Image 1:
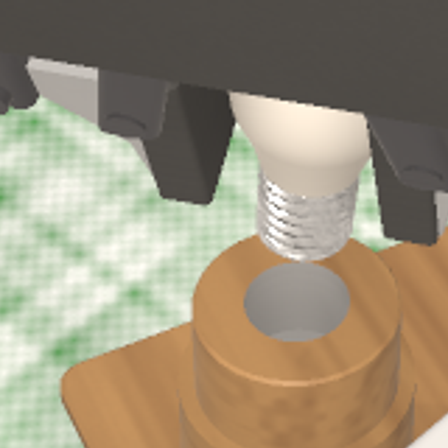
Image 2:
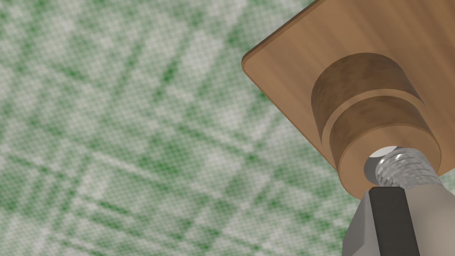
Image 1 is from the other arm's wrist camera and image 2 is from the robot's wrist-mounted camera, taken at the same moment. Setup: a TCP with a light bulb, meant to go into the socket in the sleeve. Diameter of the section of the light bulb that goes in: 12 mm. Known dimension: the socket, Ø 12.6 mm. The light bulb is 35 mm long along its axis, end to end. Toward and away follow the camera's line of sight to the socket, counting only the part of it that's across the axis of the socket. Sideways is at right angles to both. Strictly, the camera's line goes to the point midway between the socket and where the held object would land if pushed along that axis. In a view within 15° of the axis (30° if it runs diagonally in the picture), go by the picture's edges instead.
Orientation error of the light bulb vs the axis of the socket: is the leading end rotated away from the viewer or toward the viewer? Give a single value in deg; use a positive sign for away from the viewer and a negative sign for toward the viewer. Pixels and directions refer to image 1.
+5
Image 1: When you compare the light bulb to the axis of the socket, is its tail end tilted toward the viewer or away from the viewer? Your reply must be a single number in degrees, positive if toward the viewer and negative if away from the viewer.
+5
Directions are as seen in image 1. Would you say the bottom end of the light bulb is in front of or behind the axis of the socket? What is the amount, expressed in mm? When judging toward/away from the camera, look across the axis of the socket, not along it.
behind, 6 mm
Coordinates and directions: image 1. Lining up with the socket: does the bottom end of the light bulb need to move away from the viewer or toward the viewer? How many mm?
toward, 6 mm
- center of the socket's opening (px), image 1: (296, 301)
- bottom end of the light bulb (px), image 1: (304, 224)
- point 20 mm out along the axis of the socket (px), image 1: (296, 179)
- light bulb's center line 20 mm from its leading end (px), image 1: (316, 110)
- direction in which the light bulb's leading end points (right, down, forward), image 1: [-0.12, 0.77, 0.63]
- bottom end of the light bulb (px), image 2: (399, 166)
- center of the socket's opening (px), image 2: (389, 166)
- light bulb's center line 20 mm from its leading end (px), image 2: (437, 234)
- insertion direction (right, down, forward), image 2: [0.00, -0.56, 0.83]
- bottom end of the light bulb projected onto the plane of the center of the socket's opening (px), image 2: (391, 148)
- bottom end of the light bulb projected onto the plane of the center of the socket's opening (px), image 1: (304, 265)
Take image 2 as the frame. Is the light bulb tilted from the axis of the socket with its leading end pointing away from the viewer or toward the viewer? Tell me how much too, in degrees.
toward, 5°
